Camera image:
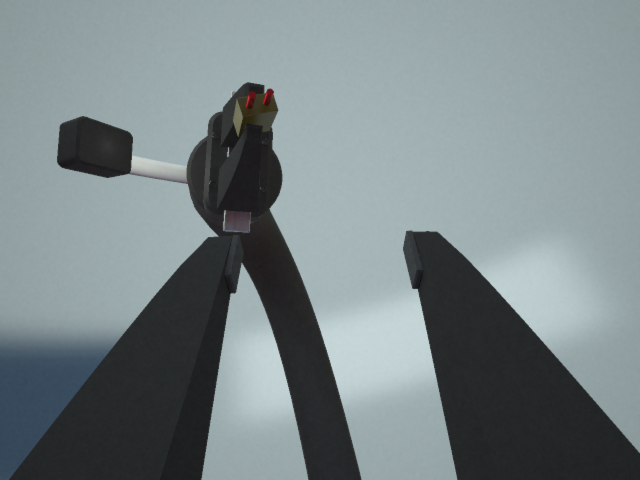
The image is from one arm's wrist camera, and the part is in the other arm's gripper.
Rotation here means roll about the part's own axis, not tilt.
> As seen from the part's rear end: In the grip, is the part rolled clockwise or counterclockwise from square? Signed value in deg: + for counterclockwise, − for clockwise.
-19.9
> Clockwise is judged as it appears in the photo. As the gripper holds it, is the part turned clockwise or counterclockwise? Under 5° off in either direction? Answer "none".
counterclockwise
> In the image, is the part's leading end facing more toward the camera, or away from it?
toward
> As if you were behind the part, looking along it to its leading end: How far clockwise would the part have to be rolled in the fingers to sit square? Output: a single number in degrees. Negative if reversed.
-19.9
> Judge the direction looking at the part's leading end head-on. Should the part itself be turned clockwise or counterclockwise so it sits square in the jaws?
clockwise
